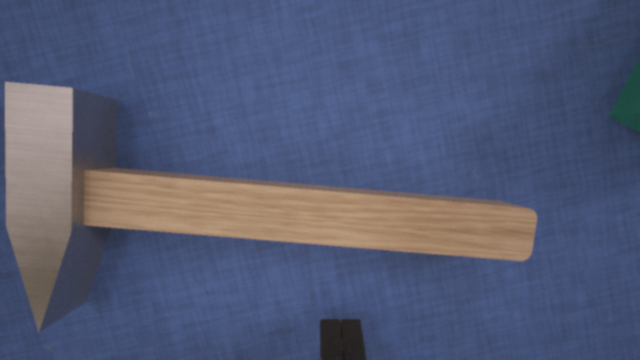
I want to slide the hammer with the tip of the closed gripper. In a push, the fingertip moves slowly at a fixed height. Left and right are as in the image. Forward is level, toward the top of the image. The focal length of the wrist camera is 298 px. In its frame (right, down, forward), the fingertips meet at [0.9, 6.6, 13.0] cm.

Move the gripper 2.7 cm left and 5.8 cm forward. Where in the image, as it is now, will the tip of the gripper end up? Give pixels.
[275, 200]

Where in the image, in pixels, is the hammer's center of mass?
[94, 188]

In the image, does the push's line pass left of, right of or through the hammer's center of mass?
Right of it

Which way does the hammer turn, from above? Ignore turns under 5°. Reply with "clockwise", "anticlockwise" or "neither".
anticlockwise

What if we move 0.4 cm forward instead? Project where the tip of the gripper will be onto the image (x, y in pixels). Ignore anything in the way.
[339, 321]
